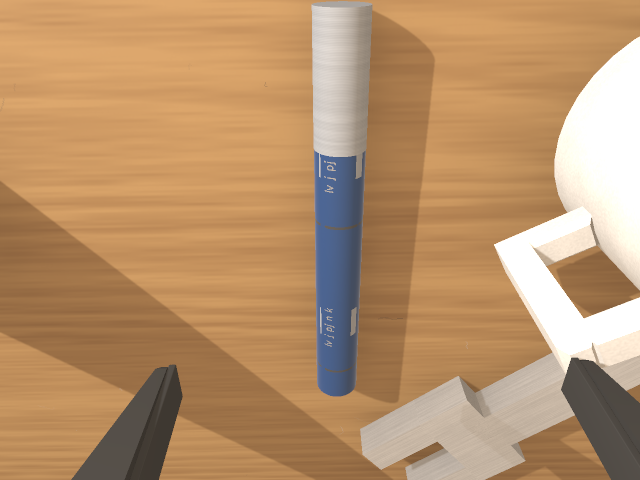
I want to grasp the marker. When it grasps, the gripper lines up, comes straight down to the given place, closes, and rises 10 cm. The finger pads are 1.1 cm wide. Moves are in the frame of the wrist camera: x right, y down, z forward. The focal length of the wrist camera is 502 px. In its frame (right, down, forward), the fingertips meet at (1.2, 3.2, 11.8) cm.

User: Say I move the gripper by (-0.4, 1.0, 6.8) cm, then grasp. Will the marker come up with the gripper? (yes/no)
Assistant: no
